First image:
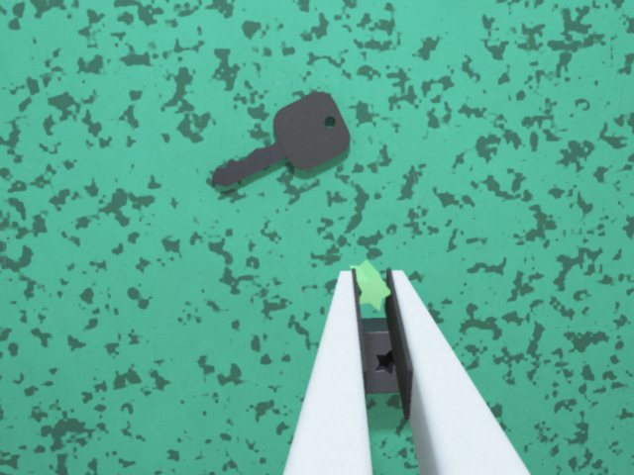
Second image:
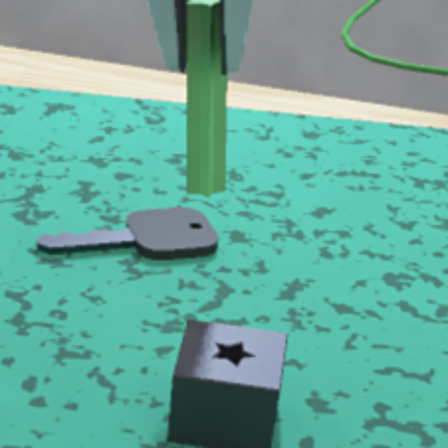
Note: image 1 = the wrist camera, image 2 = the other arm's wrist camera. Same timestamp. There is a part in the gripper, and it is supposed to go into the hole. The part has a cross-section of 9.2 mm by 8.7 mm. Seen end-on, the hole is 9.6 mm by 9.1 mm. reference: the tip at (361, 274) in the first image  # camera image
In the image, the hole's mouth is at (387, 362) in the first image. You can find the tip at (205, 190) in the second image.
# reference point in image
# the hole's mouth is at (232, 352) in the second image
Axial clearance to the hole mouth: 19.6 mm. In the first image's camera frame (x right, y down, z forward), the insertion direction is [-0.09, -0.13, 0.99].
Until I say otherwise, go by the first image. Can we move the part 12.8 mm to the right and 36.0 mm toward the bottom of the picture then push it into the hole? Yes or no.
No. Swing the part's rear end 5 degrees to the right and 5 degrees toward the bottom of the picture, pivoting on its tip. Then make that move, and guide it straight in.

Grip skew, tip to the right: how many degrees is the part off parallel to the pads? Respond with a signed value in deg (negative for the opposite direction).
0
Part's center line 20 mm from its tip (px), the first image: (366, 281)
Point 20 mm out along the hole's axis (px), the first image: (400, 383)
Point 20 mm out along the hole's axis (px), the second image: (242, 273)
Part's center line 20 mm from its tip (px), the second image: (205, 103)
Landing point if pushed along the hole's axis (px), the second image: (197, 264)
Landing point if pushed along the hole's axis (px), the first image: (352, 263)

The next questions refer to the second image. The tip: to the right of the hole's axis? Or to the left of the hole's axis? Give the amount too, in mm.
10.2 mm left

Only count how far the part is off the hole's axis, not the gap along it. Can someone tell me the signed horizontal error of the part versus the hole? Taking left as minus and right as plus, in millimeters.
-10.2 mm

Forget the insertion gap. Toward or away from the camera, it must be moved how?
Toward the camera

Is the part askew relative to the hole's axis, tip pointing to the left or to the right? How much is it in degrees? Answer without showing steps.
5 degrees right

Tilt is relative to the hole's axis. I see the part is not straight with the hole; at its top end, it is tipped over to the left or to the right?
It is tipped to the left.
